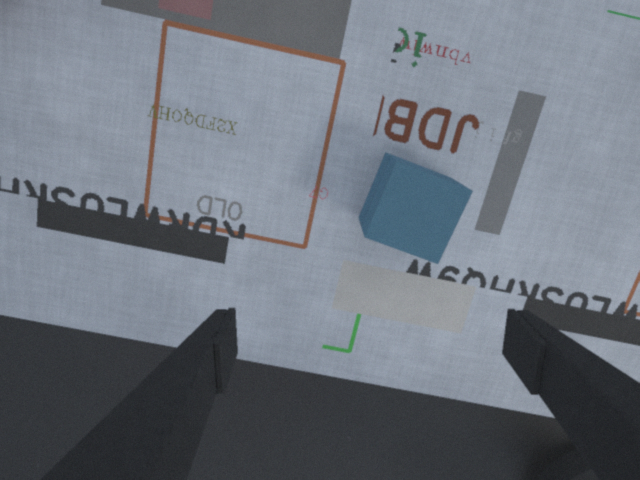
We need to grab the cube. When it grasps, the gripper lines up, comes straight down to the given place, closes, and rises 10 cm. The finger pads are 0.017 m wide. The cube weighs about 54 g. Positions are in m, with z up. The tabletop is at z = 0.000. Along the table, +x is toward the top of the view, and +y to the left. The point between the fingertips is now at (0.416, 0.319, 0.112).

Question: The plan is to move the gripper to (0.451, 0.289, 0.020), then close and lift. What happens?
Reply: It's held firmly, and lifts cleanly.

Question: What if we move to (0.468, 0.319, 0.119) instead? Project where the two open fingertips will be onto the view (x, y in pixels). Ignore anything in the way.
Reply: (223, 182) and (533, 183)

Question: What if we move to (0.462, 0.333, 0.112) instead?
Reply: (183, 198) and (474, 199)

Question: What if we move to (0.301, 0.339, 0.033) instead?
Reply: (235, 444) and (393, 445)
